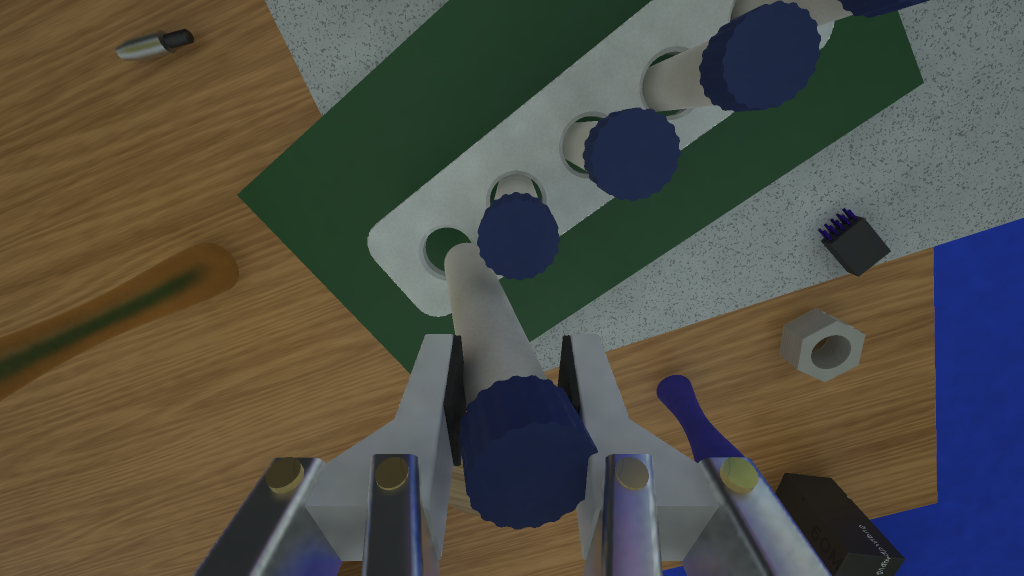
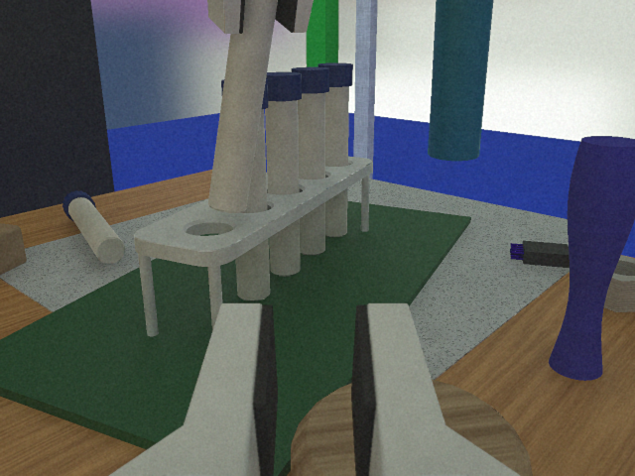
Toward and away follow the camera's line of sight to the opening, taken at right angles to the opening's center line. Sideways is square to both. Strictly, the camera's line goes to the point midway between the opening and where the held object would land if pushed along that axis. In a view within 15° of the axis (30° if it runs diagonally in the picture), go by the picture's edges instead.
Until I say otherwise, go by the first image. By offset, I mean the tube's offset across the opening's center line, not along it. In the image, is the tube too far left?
No
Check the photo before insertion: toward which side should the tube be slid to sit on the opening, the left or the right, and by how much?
The left, 7.9 mm
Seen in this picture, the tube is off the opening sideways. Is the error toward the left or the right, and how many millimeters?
Toward the right, 7.9 mm
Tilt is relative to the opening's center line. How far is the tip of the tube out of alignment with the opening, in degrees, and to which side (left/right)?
11 degrees, left
